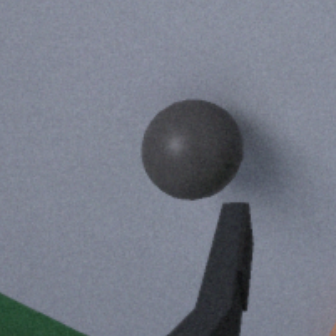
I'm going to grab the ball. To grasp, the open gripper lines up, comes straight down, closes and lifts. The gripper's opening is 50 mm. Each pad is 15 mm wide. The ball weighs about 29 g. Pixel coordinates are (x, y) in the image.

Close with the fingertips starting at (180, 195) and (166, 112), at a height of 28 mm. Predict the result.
It's held firmly, and lifts cleanly.
